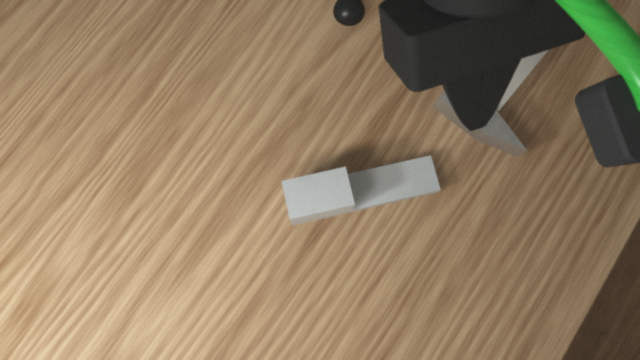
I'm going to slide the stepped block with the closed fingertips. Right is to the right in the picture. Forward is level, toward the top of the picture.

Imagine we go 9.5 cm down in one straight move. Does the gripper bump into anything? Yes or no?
No
